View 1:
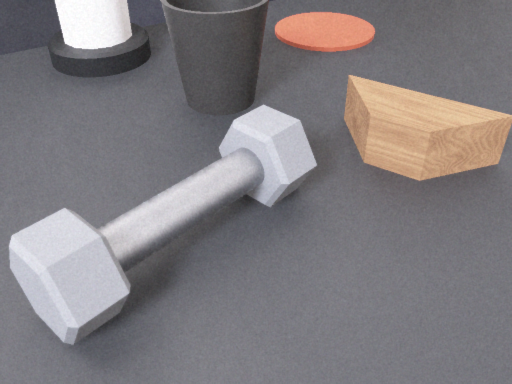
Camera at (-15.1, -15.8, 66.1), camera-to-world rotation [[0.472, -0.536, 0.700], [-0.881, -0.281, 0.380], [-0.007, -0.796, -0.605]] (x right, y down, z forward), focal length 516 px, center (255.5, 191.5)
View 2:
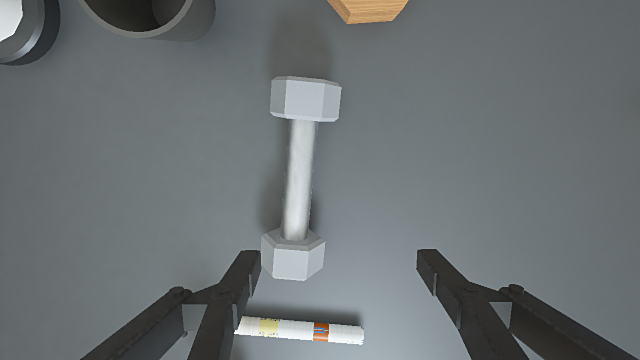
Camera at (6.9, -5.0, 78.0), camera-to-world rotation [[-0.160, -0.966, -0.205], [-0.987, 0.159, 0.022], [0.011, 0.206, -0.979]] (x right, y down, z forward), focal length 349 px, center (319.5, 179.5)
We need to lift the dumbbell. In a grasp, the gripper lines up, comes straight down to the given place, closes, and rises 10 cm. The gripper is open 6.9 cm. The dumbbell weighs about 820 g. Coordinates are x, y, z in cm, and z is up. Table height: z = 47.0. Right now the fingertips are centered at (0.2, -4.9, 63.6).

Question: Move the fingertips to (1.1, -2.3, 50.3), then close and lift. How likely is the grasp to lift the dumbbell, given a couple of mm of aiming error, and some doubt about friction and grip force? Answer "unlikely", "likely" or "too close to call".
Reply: unlikely

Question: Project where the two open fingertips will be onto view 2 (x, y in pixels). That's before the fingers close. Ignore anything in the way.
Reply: (252, 183) and (337, 183)

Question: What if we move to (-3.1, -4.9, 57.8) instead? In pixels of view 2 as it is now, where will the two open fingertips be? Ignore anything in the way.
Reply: (285, 268) and (395, 267)

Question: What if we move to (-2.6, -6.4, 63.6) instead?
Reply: (305, 310) and (455, 309)

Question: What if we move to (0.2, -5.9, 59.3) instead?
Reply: (289, 224) and (411, 224)
